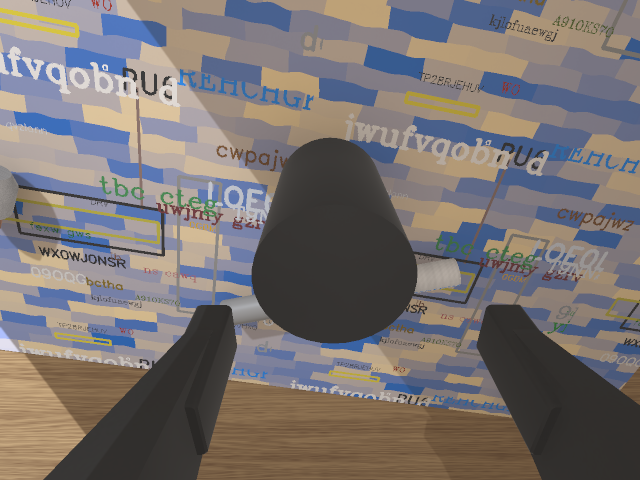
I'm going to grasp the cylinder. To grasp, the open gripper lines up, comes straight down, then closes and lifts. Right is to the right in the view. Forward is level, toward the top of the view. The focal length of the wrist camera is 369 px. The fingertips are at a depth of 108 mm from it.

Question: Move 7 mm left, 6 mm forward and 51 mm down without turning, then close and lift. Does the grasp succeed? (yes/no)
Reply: yes

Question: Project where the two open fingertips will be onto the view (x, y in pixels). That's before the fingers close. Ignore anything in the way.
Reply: (243, 231) and (419, 230)
